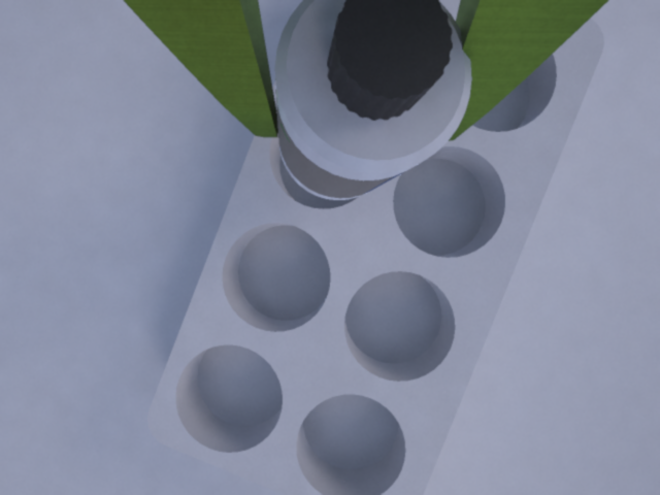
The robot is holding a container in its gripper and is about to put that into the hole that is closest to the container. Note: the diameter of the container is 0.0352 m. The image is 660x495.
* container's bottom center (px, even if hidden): [337, 142]
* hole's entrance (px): [324, 153]
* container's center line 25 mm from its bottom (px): [349, 121]
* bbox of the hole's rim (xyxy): [269, 98, 379, 208]
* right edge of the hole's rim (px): [379, 153]
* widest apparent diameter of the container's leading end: 104 px
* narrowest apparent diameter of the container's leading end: 101 px
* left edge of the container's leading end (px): [285, 141]
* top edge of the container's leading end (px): [337, 90]
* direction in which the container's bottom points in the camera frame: [-0.10, -0.02, 0.99]
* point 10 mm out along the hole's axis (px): [322, 148]

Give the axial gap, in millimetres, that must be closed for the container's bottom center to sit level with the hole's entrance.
Unclear when looking along the axis: probably 4 to 21 mm. A look from the side would settle it.
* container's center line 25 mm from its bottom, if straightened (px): [334, 120]
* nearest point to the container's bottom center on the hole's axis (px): [320, 142]

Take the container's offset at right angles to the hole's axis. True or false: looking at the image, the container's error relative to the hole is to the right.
True

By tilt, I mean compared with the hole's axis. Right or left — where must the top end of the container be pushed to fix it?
It must be pushed to the left.

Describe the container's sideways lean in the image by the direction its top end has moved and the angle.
Right, 8°

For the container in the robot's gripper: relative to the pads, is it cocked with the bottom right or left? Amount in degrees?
8° left
